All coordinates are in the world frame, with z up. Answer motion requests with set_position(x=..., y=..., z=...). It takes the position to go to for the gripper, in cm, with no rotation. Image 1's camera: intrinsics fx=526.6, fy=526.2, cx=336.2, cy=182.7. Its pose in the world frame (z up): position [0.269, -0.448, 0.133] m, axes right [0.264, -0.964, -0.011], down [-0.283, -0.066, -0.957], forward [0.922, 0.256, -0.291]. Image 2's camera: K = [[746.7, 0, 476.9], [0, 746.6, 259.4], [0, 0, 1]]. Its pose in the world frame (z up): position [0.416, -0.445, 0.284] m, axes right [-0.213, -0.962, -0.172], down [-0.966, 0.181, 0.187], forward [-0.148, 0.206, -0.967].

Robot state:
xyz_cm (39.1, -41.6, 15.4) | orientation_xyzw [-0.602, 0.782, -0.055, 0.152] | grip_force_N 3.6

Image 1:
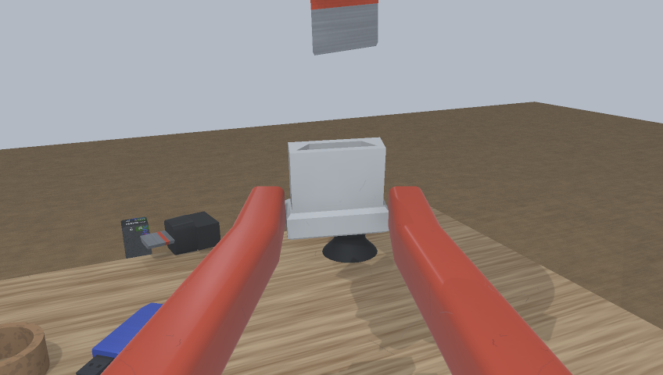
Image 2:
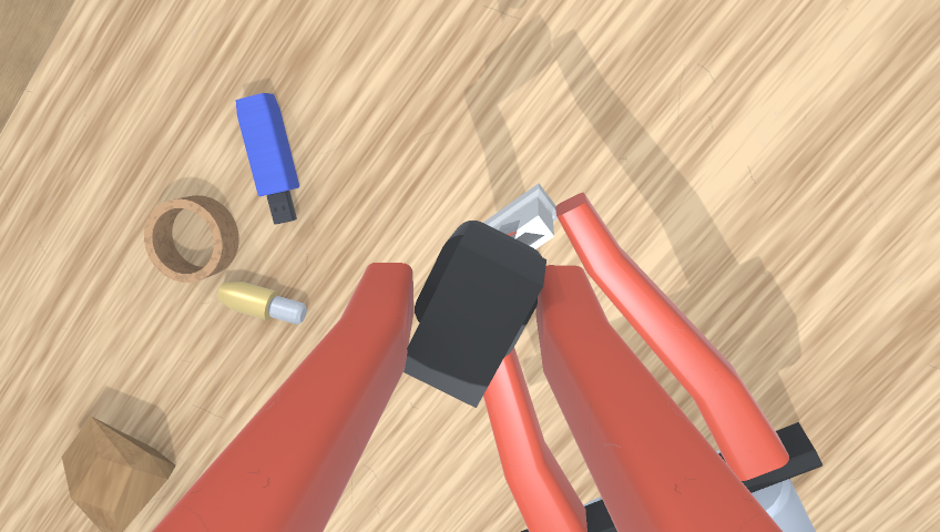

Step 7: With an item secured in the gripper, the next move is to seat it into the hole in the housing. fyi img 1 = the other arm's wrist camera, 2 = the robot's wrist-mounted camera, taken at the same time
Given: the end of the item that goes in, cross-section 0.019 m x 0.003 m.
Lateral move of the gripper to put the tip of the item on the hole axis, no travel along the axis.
set_position(x=38.3, y=-41.7, z=15.3)
